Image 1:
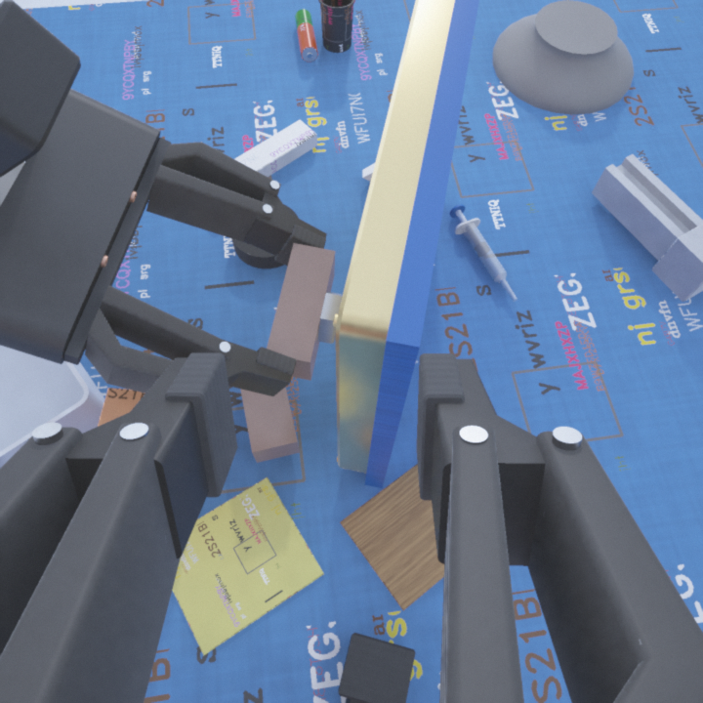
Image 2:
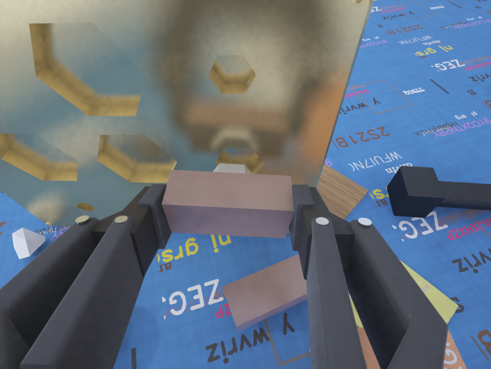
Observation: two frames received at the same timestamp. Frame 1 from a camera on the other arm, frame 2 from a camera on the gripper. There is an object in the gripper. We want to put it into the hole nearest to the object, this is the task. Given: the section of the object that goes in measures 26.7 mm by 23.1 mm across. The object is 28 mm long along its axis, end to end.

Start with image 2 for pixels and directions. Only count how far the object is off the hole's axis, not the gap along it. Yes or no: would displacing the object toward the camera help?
Yes

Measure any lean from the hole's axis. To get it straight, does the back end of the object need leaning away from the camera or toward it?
Away from the camera

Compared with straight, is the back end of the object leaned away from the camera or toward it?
Toward the camera

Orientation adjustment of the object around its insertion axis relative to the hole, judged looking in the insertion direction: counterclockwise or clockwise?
counterclockwise

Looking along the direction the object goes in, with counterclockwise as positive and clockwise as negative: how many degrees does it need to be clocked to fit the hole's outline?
4°

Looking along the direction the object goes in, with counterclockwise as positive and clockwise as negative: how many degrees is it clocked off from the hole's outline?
-4°

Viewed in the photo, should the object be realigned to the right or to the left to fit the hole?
Right

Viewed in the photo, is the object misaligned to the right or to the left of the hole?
Left
